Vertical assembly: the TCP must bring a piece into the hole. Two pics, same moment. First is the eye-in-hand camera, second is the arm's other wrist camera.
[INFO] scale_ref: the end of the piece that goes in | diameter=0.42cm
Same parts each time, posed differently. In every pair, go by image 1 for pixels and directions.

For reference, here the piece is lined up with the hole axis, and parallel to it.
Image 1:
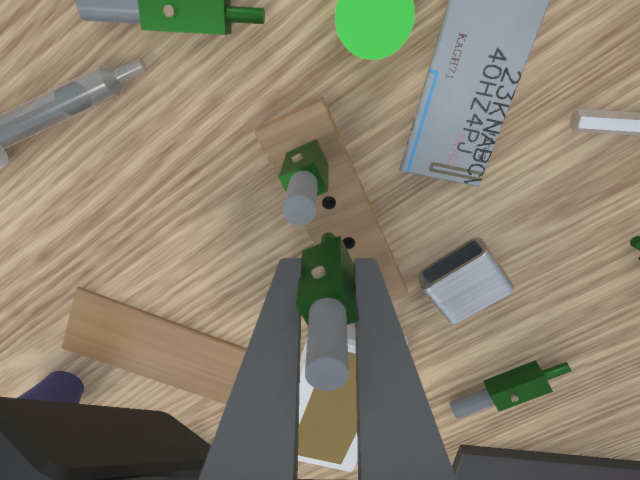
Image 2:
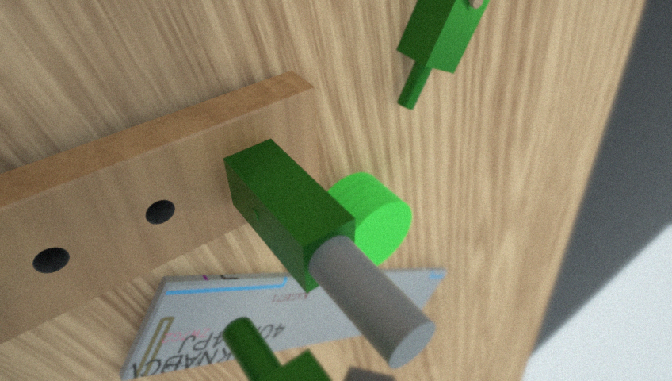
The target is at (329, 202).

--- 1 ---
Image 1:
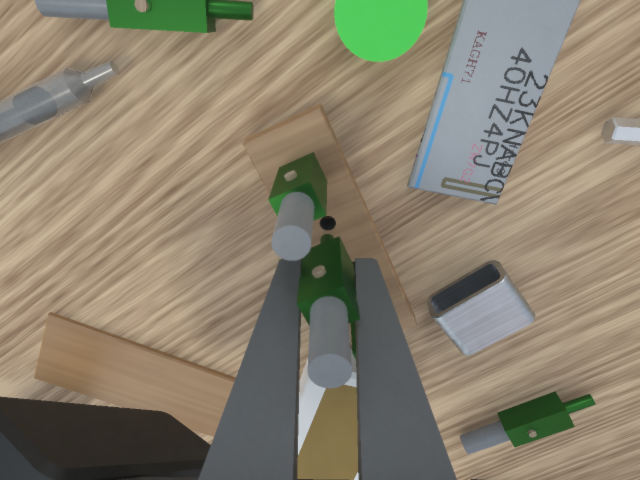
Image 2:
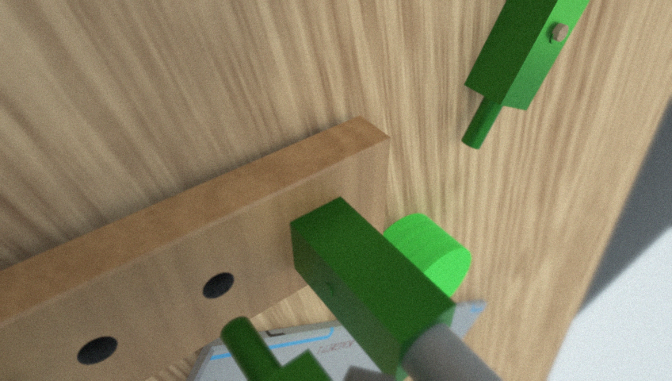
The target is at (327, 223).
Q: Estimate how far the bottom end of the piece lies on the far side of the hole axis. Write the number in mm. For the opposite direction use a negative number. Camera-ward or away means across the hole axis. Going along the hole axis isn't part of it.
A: +1.6
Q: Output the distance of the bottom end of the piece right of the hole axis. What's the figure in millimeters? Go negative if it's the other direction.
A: 0.0
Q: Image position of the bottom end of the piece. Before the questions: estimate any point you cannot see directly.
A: (327, 240)

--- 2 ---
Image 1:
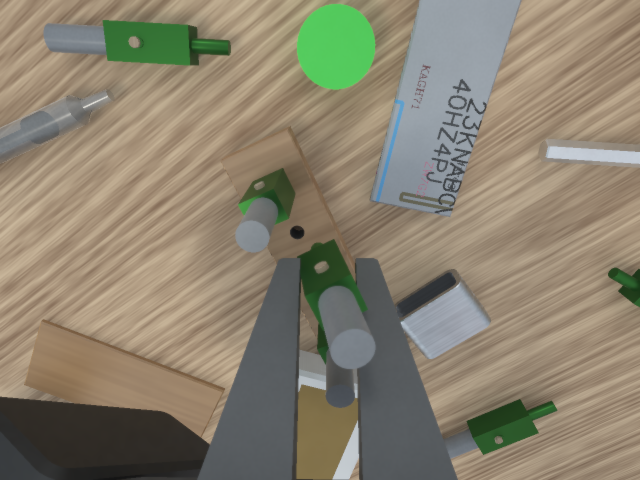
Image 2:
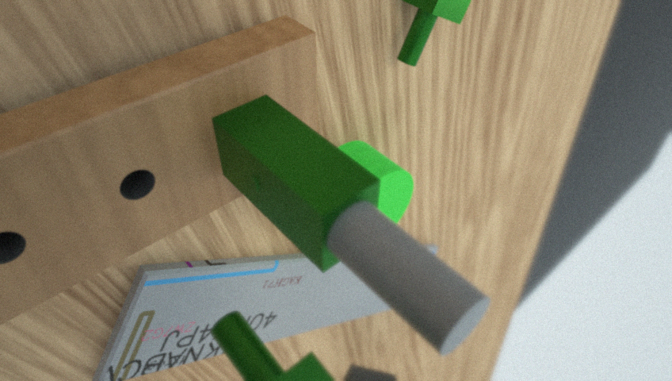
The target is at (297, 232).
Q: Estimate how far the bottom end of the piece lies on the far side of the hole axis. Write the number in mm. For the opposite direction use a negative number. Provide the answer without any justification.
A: -3.9
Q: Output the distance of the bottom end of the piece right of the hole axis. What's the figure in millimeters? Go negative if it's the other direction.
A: +6.9
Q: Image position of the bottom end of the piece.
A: (318, 249)

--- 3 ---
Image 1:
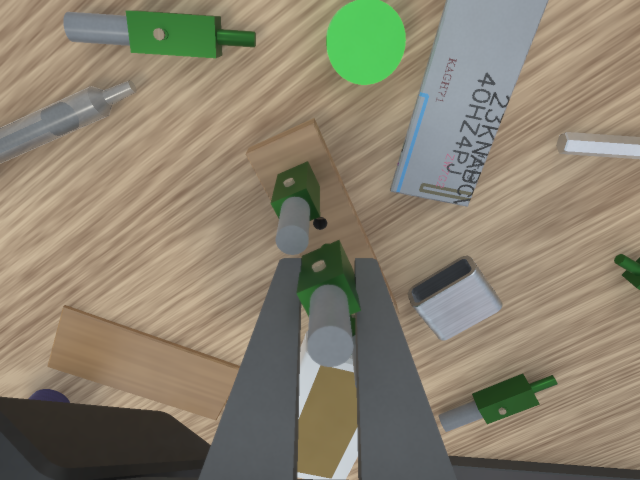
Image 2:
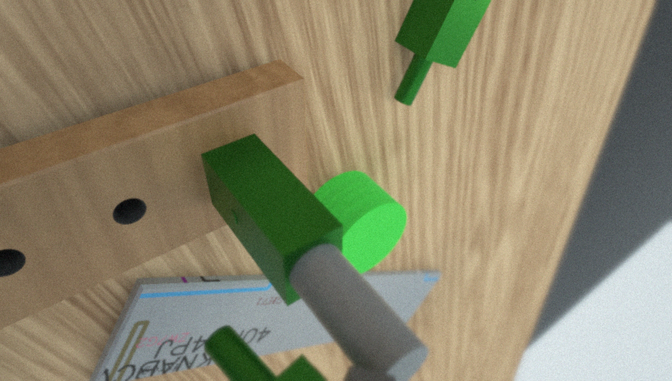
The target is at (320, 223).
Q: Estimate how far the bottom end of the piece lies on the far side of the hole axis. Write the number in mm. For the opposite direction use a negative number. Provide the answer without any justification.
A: -3.0
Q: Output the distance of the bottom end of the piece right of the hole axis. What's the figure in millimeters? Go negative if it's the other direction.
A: +2.0
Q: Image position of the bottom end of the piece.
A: (327, 250)

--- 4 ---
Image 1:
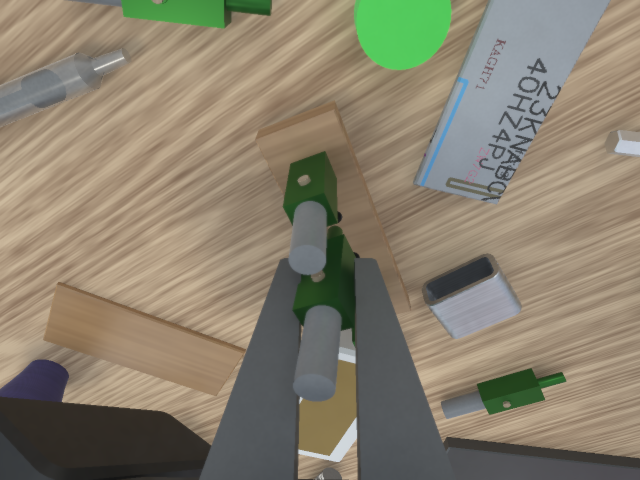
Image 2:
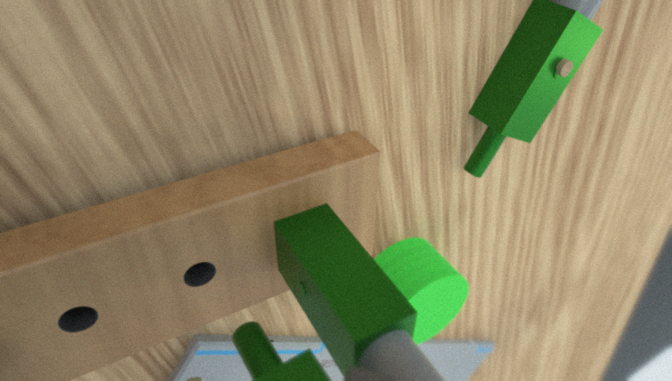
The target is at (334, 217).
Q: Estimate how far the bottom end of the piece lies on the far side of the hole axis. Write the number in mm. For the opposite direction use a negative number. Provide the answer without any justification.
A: -2.8
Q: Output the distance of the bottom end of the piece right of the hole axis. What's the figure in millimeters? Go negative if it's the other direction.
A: +0.2
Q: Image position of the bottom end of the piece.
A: (335, 231)

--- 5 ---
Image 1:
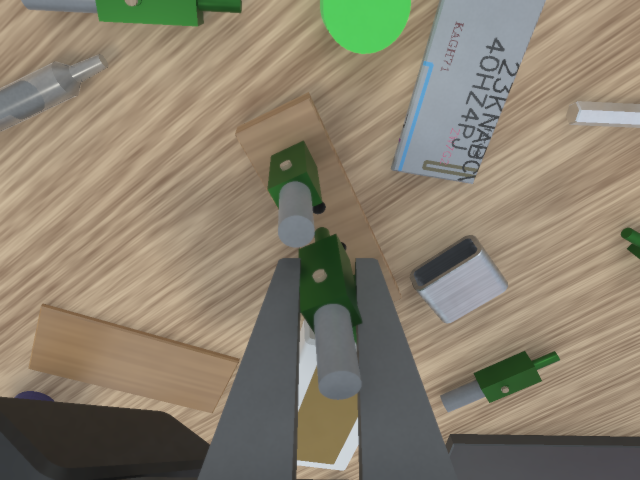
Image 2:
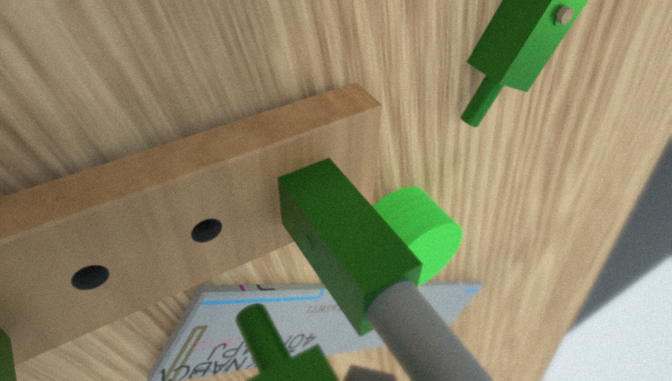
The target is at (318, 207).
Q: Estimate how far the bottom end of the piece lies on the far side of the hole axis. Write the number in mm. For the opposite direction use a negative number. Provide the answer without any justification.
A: 0.0
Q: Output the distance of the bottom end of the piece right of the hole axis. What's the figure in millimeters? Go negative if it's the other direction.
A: +0.1
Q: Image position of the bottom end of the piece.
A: (321, 233)
